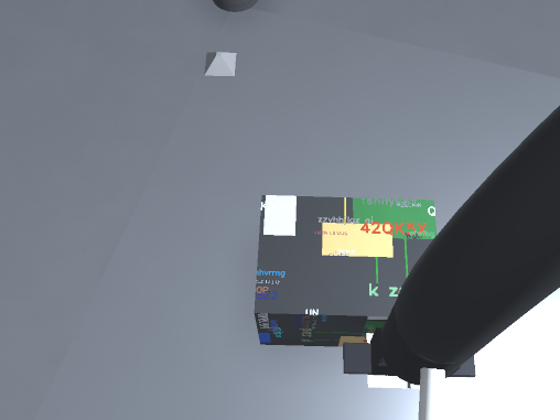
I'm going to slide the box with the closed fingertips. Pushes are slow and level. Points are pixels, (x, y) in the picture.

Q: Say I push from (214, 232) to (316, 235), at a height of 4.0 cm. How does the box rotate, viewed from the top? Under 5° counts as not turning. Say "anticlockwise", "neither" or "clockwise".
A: clockwise
